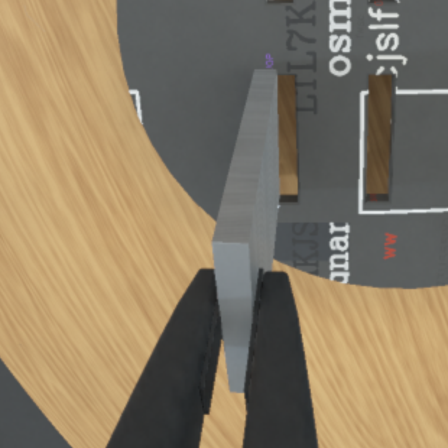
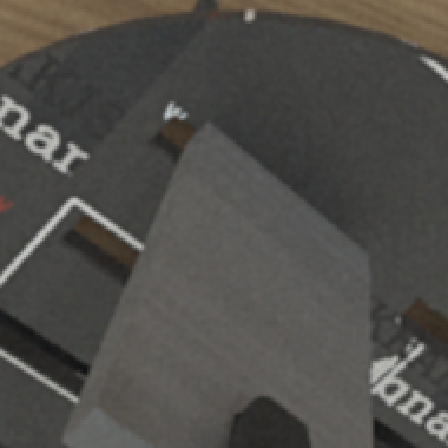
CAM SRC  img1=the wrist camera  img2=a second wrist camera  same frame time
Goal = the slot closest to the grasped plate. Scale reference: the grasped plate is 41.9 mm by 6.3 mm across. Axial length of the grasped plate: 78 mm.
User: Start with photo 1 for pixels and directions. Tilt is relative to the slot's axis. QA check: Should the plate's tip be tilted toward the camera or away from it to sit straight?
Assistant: The tip should be tilted 3.5° away from the camera.
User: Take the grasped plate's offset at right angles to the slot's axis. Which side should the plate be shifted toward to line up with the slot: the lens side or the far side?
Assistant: the far side
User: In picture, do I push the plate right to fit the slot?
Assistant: Yes
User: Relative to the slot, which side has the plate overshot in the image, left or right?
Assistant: Left
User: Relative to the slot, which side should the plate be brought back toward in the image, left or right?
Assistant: Right
